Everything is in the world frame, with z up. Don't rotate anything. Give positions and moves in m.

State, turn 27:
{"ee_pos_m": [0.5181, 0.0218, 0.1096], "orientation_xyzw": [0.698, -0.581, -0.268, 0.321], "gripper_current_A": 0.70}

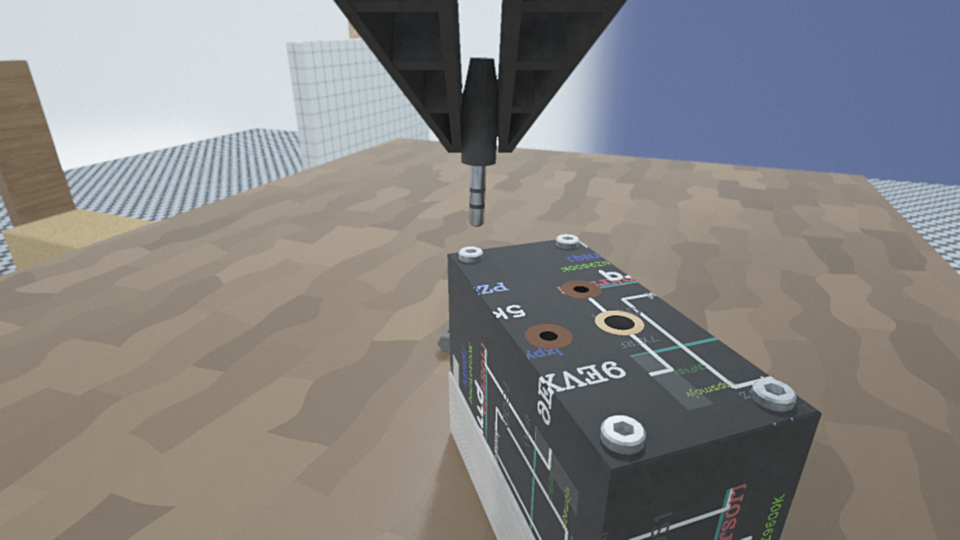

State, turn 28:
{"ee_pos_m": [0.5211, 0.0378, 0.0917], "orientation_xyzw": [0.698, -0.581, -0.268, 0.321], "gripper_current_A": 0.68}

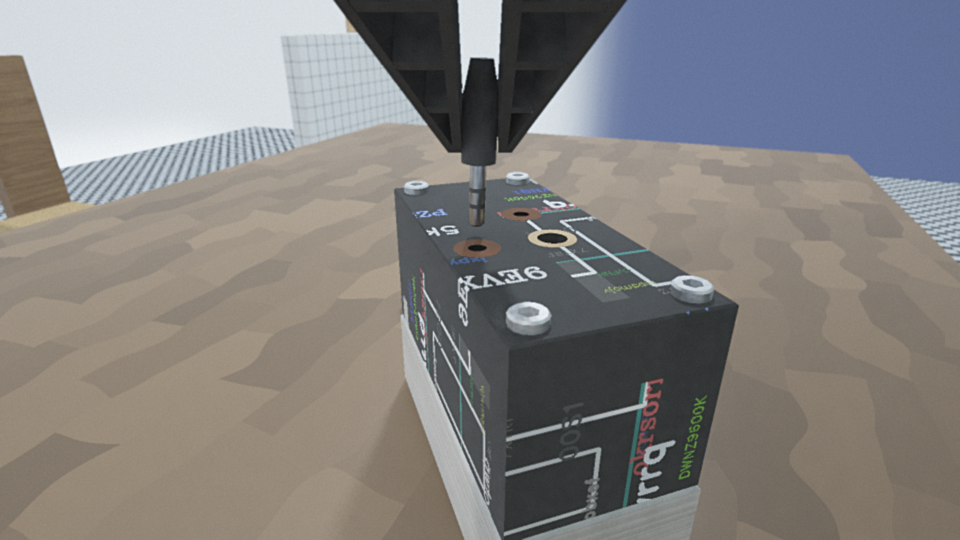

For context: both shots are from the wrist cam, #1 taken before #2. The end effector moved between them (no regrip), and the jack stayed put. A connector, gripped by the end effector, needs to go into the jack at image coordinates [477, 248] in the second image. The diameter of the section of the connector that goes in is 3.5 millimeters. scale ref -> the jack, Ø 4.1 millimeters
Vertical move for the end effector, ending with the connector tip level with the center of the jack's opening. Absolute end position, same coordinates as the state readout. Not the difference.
[0.5211, 0.0378, 0.0894]
